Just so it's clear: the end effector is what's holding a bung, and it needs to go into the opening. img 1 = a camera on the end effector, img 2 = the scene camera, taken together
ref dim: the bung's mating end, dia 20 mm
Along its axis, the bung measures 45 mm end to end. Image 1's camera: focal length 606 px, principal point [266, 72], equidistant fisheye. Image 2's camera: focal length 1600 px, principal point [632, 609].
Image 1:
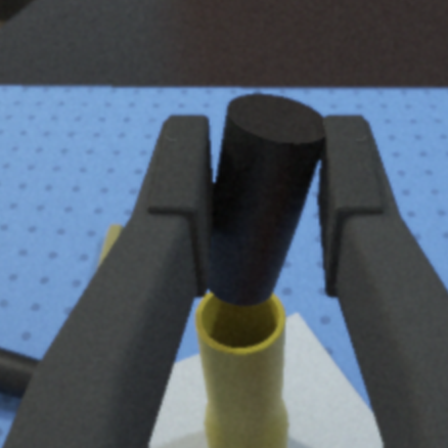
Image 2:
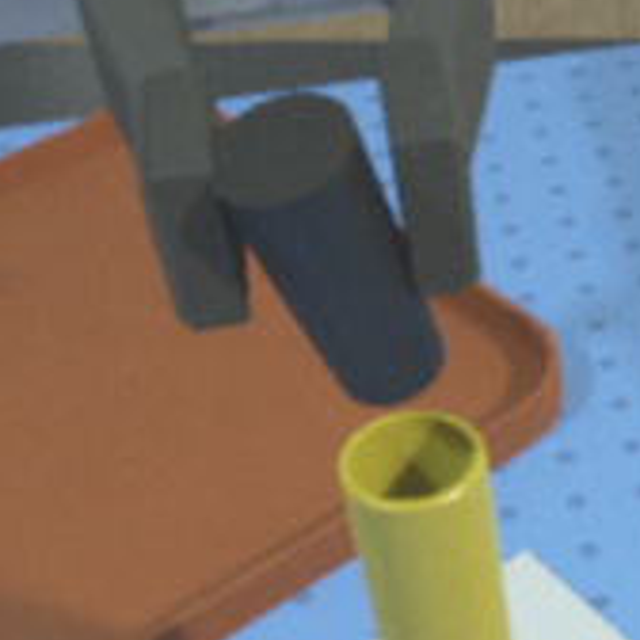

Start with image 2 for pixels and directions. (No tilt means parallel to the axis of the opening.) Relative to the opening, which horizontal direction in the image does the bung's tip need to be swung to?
Left
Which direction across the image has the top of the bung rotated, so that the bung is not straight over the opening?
Left
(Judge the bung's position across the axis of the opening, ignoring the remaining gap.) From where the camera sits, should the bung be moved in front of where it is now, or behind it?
in front
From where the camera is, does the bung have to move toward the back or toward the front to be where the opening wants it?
front
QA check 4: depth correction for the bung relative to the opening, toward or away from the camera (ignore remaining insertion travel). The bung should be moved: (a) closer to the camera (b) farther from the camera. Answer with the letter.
a
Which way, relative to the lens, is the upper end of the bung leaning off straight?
Toward the lens
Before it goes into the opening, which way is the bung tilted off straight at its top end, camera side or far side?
Camera side
